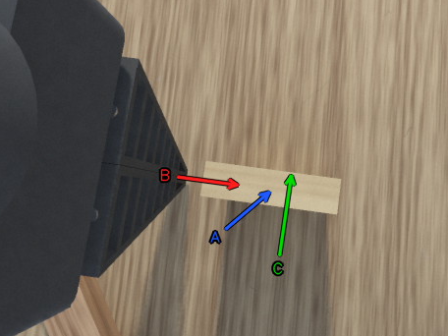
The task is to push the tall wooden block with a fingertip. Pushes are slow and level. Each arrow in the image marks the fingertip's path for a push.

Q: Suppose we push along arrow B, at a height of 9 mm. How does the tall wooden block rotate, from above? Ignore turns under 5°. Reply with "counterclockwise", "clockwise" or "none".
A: none
